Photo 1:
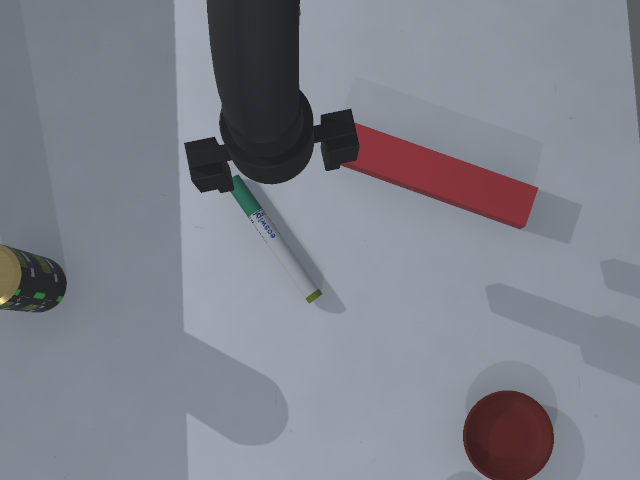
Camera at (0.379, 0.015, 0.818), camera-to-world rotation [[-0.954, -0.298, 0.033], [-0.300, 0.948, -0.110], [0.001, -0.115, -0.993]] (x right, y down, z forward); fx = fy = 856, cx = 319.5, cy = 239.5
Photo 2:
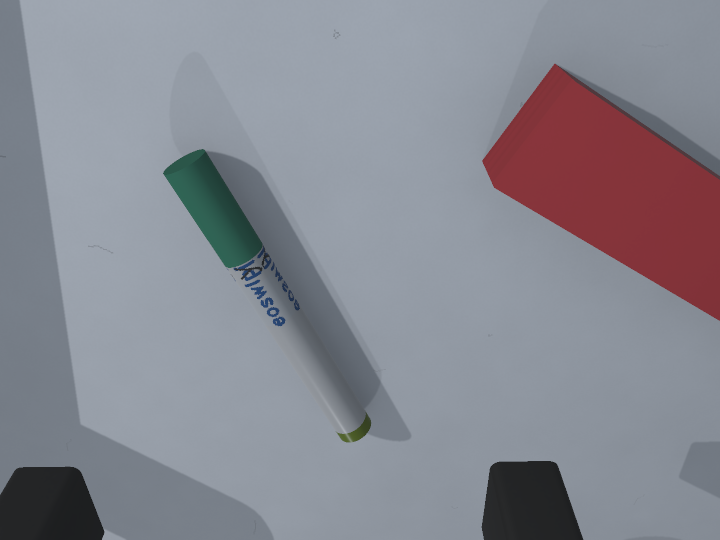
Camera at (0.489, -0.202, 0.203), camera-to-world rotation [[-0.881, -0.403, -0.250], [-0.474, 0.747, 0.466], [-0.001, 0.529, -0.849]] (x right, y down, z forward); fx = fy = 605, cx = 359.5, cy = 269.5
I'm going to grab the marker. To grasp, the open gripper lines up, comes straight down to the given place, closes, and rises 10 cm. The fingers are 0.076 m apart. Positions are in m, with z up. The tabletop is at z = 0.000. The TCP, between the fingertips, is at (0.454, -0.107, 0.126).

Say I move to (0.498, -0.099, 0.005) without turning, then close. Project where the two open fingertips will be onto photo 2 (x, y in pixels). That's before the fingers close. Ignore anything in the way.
(92, 183) and (308, 179)

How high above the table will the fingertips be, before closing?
0.005 m

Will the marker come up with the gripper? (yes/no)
yes
